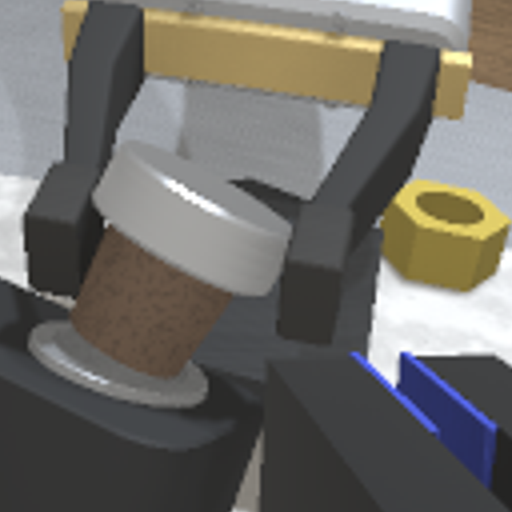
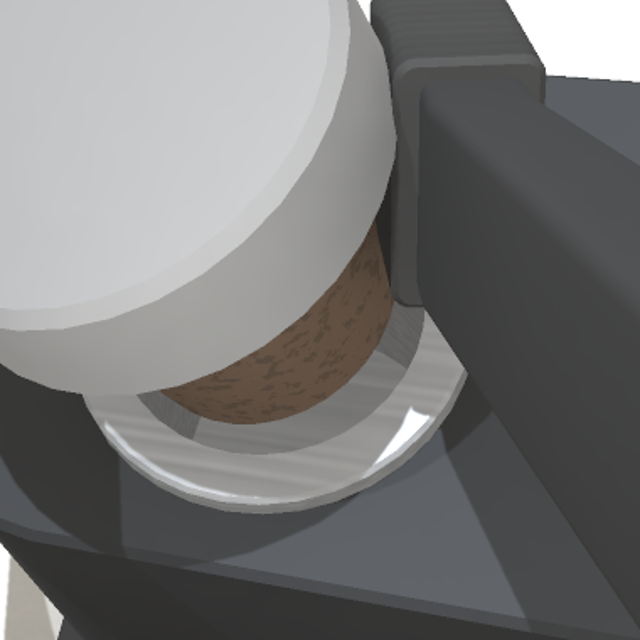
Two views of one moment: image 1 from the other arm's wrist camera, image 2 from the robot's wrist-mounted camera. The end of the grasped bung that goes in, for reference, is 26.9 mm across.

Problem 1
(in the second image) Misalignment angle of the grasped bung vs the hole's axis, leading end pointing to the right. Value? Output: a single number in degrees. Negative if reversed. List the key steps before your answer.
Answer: Leading end at [262, 293]
30 mm back along its center line: [113, 110]
If it were straight, that would be at [194, 90]
The difference has a component of 83.8 px to the left
At about 14.14 px/mm, that's 83.8 / 14.14 = 5.9 mm
Its back end leans asin(5.9 / 30) = 11° that way, so its leading end points to the right
Final answer: 11
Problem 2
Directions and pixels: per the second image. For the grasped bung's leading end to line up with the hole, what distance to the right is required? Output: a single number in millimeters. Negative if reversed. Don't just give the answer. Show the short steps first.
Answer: Leading end at [262, 293], hole at [267, 307]
Gap along the axis ≈ 2.5 mm
Pushed straight in, it lands at [267, 307]
Its miss has a component of 0.4 px to the right
Scale that way ≈ 11.47 px/mm
Offset = 0.4 / 11.47 = 0.0 mm
Final answer: 0.0
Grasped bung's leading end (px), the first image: [124, 343]
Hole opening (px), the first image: [121, 356]
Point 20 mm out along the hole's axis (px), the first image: [151, 258]
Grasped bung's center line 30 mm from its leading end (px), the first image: [200, 208]
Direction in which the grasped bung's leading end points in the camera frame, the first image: [-0.45, 0.85, 0.27]
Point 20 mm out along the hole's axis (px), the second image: [226, 185]
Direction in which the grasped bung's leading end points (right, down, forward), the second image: [0.40, 0.50, 0.77]
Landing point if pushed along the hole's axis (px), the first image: [120, 356]
